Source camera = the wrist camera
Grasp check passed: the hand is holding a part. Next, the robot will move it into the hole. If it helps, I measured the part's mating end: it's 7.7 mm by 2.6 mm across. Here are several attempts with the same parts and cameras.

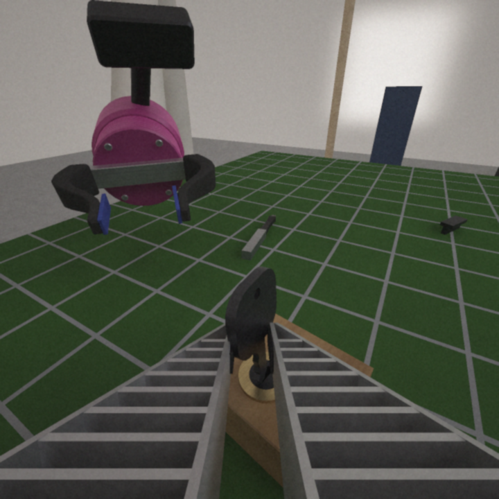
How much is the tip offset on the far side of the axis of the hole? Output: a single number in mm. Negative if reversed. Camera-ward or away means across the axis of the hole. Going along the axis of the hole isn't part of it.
-3.6
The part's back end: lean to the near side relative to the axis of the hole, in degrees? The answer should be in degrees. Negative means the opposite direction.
-3
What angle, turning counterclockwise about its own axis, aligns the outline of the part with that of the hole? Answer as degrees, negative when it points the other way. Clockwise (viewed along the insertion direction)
-10
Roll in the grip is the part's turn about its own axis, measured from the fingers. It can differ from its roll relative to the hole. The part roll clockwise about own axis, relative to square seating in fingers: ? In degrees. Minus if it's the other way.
30
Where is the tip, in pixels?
[259, 379]
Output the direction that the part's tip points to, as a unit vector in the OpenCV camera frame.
[0.07, 0.89, 0.45]

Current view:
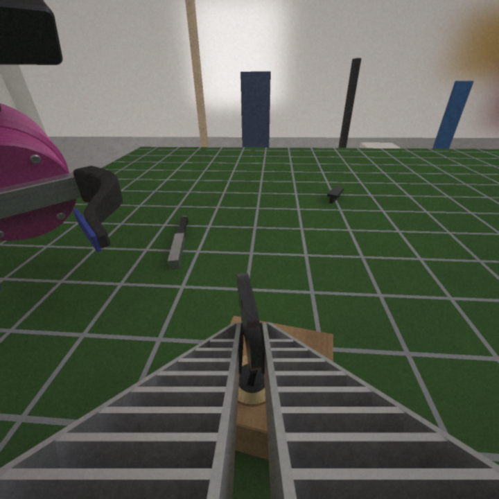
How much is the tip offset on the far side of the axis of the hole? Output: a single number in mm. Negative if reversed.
0.0
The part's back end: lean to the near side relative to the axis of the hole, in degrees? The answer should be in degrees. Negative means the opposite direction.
6
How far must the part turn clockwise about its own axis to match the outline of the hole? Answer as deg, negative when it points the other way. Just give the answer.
24
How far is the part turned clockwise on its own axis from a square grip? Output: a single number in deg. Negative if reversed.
-10
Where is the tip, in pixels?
[252, 370]
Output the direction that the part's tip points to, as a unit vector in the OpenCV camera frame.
[0.03, 0.78, 0.63]

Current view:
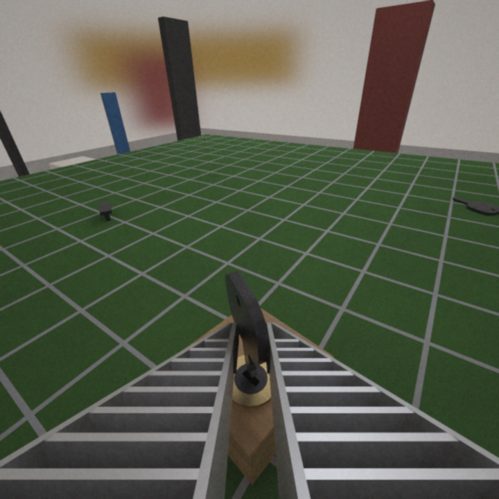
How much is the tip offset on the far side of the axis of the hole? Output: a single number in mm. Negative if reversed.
1.4
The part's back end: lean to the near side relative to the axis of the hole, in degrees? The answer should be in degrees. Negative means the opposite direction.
2
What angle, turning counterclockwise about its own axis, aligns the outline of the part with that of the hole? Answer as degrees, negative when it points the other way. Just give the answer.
22
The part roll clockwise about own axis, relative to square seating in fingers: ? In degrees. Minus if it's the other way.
-24
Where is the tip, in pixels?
[252, 374]
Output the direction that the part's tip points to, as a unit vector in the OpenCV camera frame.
[0.07, 0.83, 0.56]

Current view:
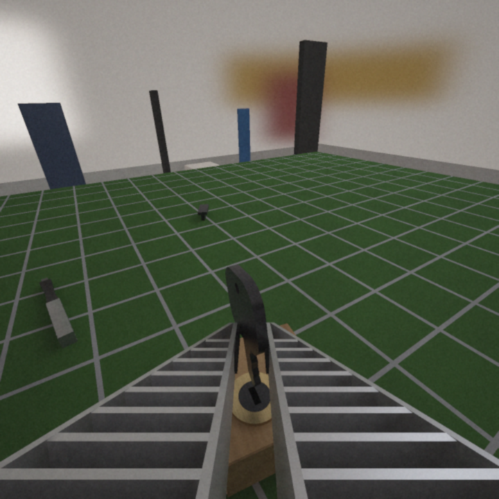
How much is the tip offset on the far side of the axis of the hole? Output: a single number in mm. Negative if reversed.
-1.7
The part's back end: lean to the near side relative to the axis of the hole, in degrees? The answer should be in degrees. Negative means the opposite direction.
-8
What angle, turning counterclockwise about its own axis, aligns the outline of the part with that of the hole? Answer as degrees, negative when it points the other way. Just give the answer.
-2
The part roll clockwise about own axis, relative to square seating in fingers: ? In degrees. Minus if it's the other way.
-23
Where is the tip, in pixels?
[256, 383]
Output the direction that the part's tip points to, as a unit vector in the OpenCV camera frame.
[0.12, 0.93, 0.34]

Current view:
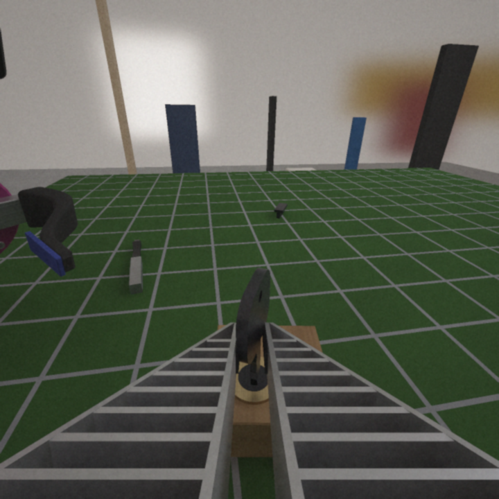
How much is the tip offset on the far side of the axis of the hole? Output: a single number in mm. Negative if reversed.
-4.5
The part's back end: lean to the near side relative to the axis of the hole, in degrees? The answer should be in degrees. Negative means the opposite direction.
3
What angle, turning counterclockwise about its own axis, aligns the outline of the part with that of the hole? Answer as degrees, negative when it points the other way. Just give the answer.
17
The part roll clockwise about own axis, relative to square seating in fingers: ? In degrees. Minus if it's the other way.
17
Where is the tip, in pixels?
[254, 377]
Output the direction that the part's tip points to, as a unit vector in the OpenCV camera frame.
[0.00, 0.86, 0.50]

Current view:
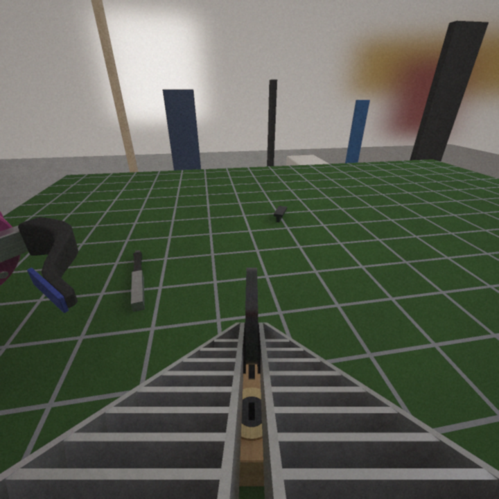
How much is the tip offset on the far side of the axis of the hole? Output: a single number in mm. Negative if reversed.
0.0
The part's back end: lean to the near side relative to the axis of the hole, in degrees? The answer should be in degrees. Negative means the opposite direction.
0
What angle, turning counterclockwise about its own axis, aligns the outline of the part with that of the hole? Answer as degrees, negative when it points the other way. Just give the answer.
0
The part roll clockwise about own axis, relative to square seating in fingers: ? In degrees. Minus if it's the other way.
0
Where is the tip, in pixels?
[251, 377]
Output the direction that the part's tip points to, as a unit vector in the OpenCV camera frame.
[0.00, 0.86, 0.50]

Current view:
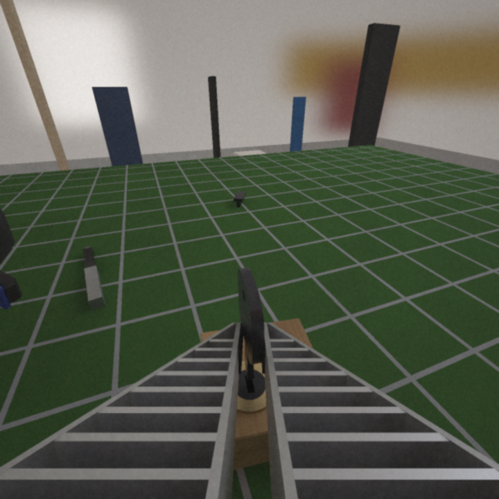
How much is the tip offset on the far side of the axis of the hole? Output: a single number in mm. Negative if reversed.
0.0
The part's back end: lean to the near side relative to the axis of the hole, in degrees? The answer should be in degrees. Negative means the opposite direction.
0
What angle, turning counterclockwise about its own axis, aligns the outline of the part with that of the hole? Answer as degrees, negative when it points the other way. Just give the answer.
0
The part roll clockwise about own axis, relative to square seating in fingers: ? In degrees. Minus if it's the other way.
-11
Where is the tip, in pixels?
[249, 377]
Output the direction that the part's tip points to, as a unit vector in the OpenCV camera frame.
[0.00, 0.86, 0.50]

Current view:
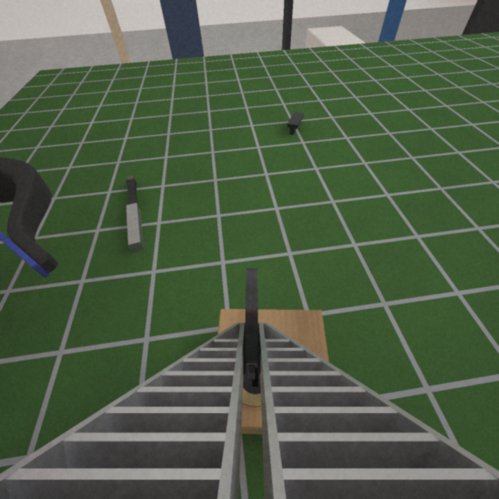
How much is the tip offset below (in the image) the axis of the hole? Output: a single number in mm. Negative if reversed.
2.4
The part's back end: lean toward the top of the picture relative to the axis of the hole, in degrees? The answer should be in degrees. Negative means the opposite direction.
20
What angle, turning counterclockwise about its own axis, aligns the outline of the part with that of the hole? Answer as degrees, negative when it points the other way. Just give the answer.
-2
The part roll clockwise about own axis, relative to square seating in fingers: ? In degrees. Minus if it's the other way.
0
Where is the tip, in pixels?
[251, 377]
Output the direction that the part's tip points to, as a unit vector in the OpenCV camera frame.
[0.00, 0.86, 0.50]
